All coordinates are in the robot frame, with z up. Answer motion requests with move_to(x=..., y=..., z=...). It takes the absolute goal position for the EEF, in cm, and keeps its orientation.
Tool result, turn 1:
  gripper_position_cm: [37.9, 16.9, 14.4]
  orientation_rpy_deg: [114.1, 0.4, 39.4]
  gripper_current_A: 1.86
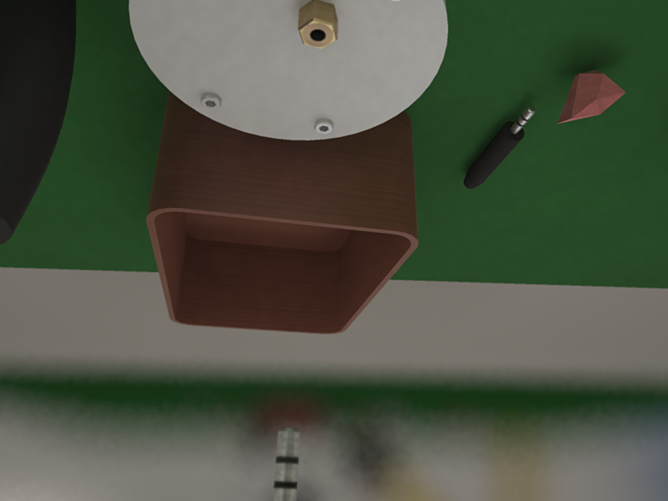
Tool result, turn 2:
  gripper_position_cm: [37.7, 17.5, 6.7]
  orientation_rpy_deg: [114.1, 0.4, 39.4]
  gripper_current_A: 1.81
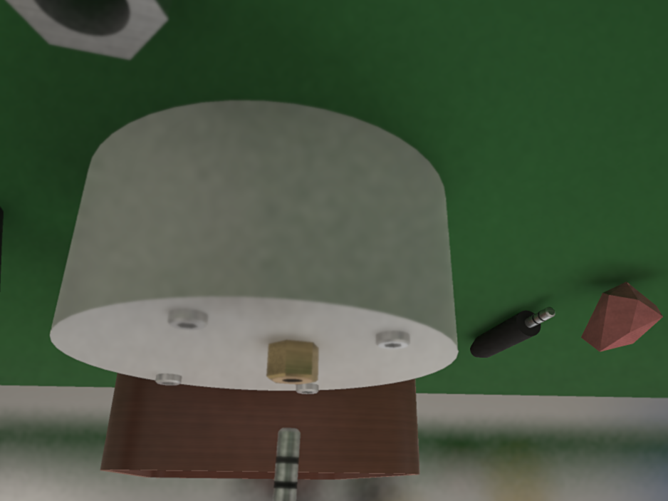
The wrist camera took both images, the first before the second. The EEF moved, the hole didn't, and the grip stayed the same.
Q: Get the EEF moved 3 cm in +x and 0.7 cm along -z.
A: move_to(x=40.7, y=17.5, z=6.0)

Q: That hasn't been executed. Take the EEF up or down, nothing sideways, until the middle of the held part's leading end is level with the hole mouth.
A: move_to(x=37.7, y=17.5, z=5.8)

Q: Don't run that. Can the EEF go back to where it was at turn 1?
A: move_to(x=37.9, y=16.9, z=14.4)
